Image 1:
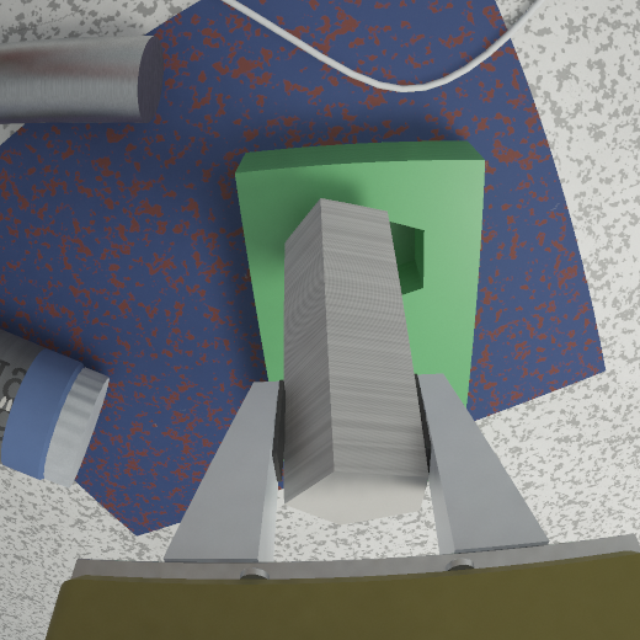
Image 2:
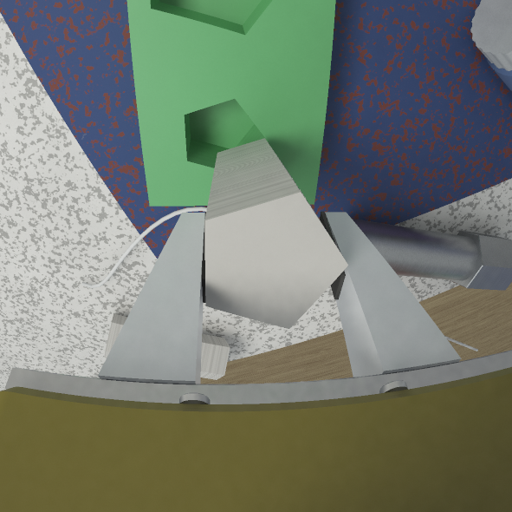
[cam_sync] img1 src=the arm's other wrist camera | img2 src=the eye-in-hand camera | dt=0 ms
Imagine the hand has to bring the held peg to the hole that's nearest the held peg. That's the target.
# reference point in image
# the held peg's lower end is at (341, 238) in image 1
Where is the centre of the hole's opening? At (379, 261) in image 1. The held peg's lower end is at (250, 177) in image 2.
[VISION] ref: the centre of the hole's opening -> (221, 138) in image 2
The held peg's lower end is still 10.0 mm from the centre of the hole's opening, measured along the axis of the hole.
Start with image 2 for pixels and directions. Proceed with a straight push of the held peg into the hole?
Not yet. Swing the held peg's tail end 19° away from the camera, pivoting on its tip. Shift the held peg 12 mm left and 15 mm towards the camera. Then push it straight in.
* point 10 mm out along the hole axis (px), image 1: (381, 275)
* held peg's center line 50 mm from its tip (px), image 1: (351, 368)
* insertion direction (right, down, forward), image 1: [-0.02, -0.64, 0.77]
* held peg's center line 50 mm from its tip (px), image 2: (259, 214)
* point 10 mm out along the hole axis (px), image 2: (221, 148)
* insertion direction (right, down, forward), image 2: [0.00, -0.56, 0.83]
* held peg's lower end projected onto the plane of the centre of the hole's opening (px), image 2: (249, 165)
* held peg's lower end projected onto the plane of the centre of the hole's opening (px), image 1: (340, 227)
